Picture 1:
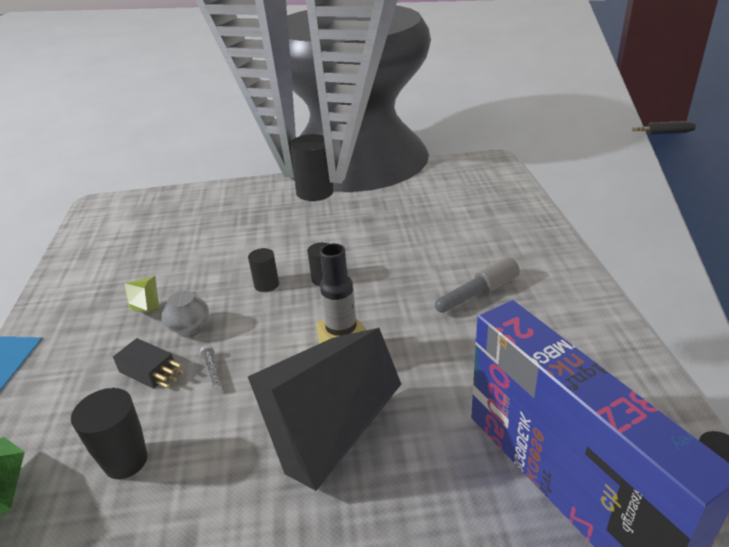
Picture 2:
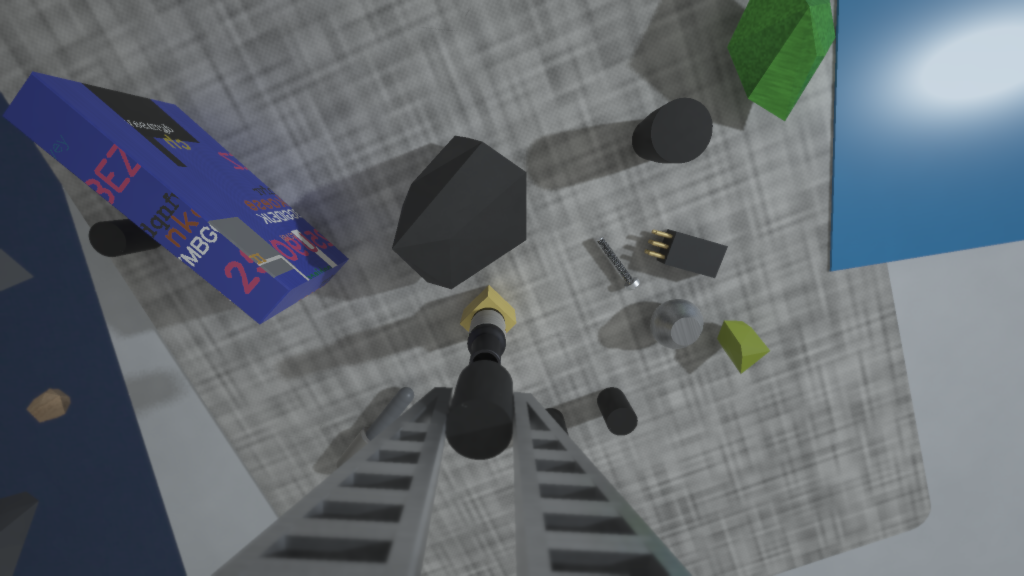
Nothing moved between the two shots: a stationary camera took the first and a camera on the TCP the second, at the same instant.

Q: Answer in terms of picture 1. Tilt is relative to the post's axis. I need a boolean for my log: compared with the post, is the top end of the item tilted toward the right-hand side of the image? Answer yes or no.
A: yes

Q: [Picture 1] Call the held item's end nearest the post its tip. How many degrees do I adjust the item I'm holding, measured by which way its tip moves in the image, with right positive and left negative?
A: 2°

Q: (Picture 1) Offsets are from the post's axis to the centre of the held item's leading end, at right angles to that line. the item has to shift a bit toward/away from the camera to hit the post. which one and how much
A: away, 8.0 mm

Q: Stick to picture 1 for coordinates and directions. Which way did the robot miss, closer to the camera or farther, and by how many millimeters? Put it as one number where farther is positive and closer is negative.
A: -8.0 mm

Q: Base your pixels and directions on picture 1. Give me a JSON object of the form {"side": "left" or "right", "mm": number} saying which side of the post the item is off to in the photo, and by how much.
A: {"side": "left", "mm": 4.6}

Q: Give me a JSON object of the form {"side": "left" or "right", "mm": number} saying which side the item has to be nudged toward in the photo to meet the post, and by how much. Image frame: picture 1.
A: {"side": "right", "mm": 4.6}

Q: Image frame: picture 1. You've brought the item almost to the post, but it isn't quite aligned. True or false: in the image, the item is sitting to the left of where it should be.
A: True
